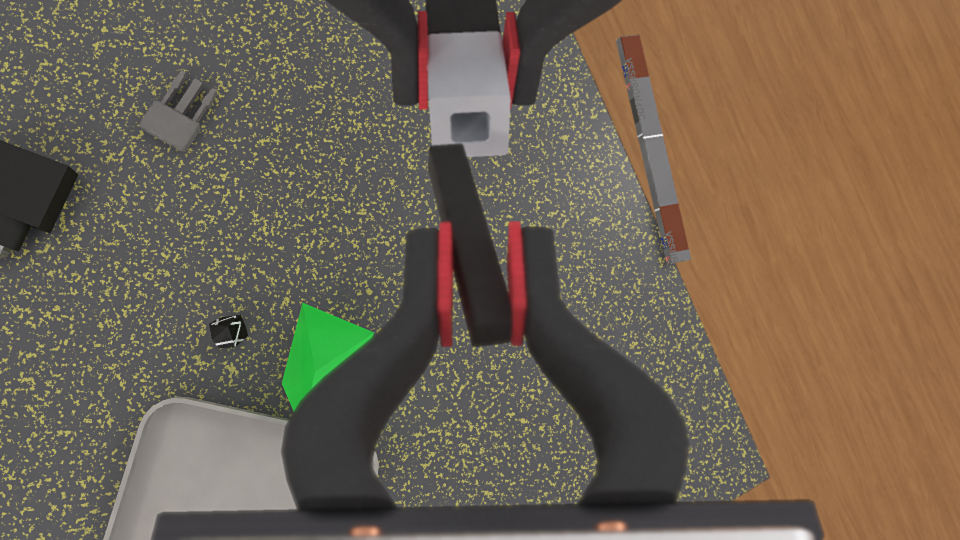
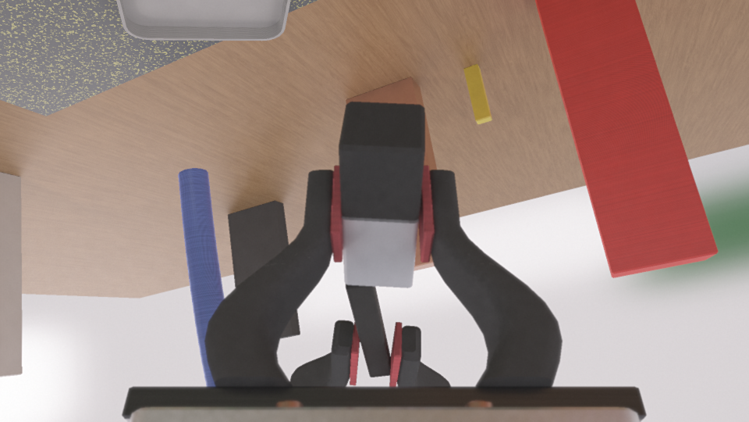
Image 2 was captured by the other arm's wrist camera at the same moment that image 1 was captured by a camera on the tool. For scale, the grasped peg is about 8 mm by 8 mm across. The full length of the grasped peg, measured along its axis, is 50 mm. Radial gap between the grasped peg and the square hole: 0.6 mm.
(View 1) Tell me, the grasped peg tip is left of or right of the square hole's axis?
Left

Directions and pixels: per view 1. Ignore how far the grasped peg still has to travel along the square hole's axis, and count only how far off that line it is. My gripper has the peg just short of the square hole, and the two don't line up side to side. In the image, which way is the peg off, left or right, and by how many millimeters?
Left, 6 mm

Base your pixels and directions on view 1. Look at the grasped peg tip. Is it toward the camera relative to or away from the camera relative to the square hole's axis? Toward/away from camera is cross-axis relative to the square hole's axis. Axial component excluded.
Away

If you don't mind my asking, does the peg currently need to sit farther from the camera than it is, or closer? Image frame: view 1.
closer

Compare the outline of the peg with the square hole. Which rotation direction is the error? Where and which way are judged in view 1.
Clockwise

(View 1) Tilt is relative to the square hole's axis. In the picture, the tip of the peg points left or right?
left

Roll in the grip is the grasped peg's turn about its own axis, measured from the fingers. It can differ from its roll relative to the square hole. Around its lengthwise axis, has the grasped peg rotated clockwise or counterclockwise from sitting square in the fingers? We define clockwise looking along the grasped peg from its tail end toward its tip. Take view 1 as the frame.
Clockwise

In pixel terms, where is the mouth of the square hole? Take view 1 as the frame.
(470, 127)

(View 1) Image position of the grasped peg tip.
(445, 156)

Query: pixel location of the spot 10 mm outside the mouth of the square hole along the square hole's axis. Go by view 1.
(472, 157)

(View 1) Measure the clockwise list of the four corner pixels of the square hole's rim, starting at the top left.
(450, 113), (489, 111), (489, 141), (451, 143)

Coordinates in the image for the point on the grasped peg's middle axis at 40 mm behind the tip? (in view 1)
(482, 293)

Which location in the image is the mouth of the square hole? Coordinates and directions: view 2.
(380, 260)

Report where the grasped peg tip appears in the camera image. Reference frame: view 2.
(358, 276)

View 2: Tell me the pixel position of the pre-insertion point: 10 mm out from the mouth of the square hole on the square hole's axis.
(379, 282)

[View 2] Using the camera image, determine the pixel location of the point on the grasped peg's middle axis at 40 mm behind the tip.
(376, 351)

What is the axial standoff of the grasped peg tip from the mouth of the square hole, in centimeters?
0.8 cm

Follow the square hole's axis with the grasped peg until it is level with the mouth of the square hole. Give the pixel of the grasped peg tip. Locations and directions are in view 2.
(358, 257)

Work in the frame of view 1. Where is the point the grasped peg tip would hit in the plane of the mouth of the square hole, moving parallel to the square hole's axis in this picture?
(443, 131)
